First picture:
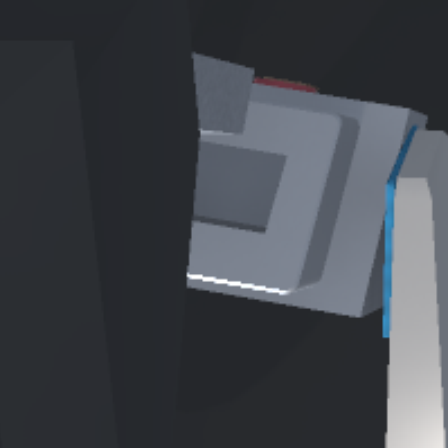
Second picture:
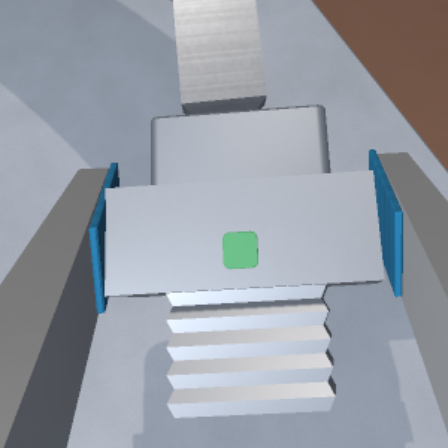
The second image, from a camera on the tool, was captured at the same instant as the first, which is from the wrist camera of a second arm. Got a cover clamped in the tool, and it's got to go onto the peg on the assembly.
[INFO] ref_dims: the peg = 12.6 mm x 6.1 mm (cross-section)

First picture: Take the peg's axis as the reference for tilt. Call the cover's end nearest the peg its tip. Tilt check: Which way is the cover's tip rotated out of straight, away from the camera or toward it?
The tip is rotated 3° toward the camera.
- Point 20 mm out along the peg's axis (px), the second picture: [239, 253]
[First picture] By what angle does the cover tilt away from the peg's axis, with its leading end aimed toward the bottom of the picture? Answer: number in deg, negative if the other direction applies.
-1
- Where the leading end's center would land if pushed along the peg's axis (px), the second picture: [240, 101]
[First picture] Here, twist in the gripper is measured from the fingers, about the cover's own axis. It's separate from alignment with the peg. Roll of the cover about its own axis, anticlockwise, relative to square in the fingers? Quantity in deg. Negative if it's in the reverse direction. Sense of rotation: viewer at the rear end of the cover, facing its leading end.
6
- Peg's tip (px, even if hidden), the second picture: [225, 114]
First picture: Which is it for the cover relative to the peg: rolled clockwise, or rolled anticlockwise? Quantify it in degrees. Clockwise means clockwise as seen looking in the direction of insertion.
8° anticlockwise
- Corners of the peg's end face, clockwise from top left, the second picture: [193, 115], [257, 108], [256, 113], [193, 119]
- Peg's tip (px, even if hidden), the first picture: [196, 102]
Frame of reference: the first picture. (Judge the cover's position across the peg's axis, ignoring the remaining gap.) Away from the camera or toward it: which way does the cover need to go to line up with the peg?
away
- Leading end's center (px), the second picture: [243, 123]
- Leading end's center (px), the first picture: [213, 183]
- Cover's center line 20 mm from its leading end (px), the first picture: [272, 184]
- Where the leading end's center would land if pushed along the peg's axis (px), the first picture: [200, 183]
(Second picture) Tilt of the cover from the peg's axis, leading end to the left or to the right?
Right
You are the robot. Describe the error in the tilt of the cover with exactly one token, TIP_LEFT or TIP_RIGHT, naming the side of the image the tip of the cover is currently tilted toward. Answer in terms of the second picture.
TIP_RIGHT
